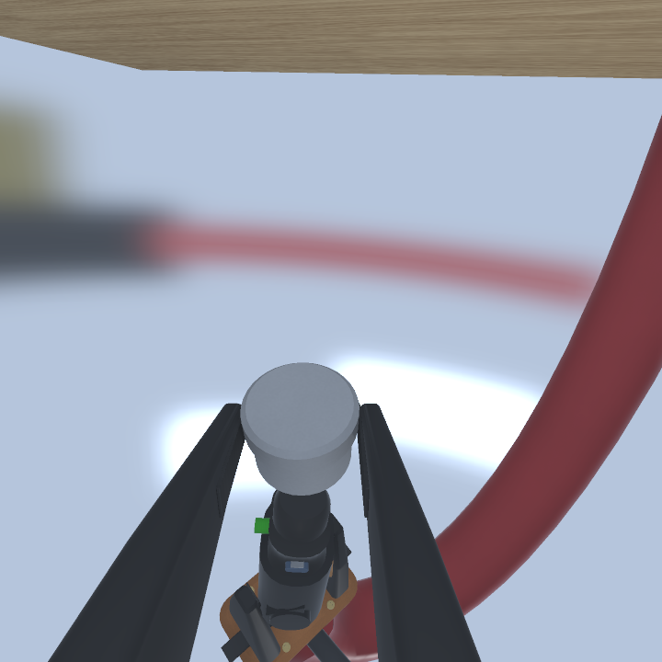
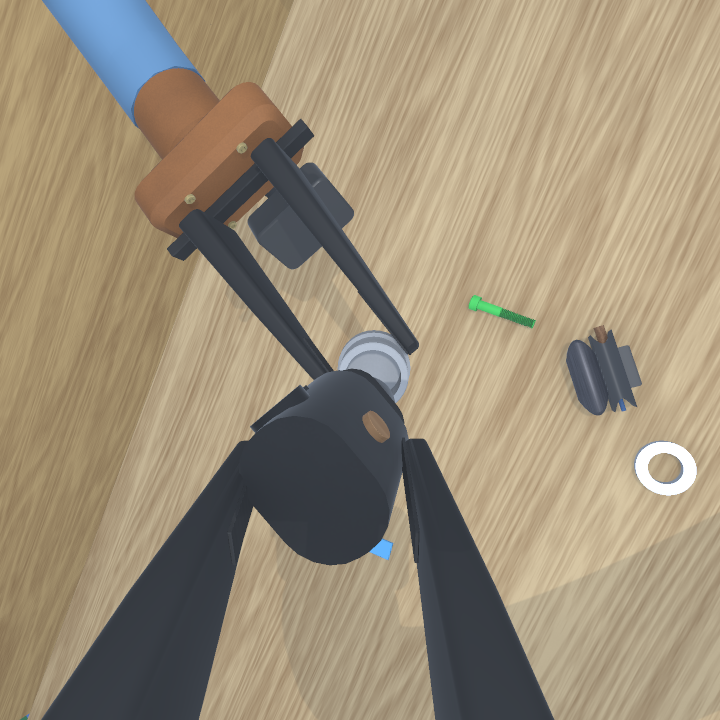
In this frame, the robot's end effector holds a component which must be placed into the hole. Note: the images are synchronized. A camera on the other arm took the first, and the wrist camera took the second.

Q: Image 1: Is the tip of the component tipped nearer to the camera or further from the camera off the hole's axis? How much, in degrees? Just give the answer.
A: 5° further
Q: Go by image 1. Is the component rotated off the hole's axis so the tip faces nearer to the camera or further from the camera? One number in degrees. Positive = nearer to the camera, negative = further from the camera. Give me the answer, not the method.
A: -5
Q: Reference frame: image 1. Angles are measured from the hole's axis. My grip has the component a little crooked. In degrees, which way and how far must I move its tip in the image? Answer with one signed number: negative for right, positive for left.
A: 7°
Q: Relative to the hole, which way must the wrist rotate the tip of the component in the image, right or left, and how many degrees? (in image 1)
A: Left, 7 degrees
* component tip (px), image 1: (303, 496)
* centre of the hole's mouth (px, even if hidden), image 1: (303, 450)
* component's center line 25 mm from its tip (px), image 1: (298, 532)
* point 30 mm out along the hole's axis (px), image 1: (307, 496)
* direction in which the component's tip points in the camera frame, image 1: [0.11, -0.78, -0.62]
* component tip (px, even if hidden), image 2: (368, 400)
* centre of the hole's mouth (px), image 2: (373, 377)
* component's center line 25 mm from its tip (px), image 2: (353, 424)
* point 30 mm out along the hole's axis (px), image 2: (371, 398)
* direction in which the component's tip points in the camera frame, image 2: [0.20, -0.22, 0.96]
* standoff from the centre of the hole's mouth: 30.2 mm
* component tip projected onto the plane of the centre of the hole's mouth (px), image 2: (370, 379)
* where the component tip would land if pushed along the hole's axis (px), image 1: (299, 450)
